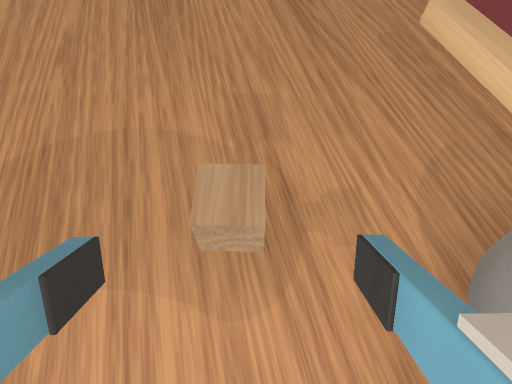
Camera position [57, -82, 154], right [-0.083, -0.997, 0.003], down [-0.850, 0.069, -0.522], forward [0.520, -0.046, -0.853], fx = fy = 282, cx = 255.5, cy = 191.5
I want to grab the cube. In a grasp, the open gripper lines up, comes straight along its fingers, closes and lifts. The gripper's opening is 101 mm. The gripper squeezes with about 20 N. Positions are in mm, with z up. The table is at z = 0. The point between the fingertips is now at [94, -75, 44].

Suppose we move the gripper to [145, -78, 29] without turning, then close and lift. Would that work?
Yes

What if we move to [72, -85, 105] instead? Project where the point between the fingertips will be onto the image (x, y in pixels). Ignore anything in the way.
[264, 263]

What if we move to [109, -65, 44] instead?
[205, 226]

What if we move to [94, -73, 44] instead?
[224, 258]

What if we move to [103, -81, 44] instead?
[242, 235]
